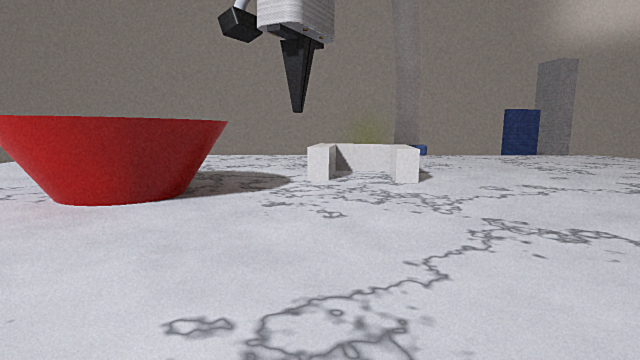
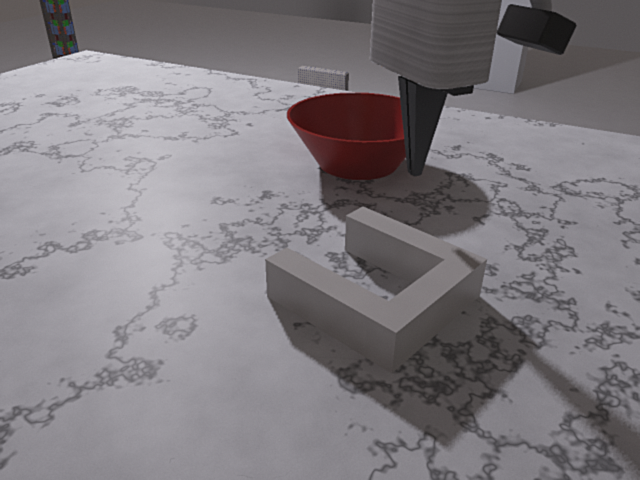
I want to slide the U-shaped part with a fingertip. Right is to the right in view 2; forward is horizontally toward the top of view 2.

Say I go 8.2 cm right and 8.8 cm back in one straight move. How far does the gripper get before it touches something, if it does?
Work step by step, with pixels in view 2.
Path of the gripper's tip: [414, 174] to [558, 232]
Height above the table: 6.9 cm to 6.9 cm
Nothing is in the way.
Answer: All the way
